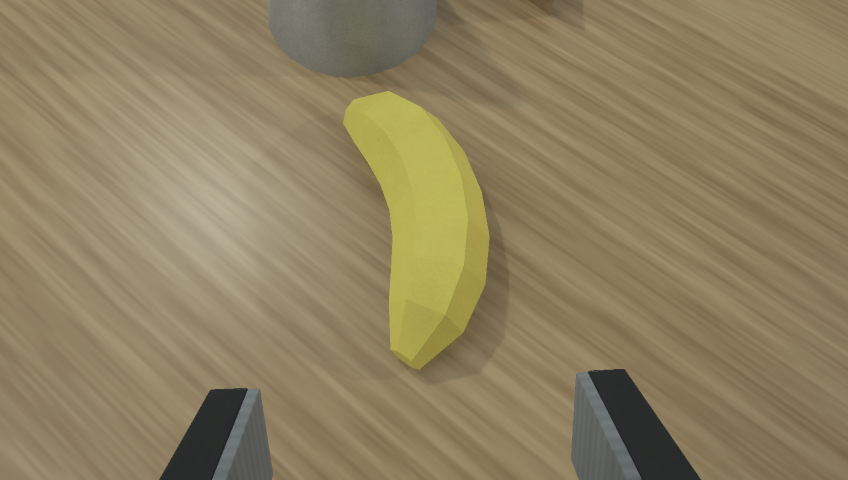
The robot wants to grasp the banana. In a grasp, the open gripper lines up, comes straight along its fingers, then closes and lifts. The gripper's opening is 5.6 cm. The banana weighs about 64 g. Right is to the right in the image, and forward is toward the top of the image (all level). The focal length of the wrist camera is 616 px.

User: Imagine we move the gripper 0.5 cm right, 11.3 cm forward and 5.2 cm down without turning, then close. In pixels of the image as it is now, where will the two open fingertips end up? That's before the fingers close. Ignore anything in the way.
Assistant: [353, 98] and [520, 91]

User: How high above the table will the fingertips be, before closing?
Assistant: 4.7 cm

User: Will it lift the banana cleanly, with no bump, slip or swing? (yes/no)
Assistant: no
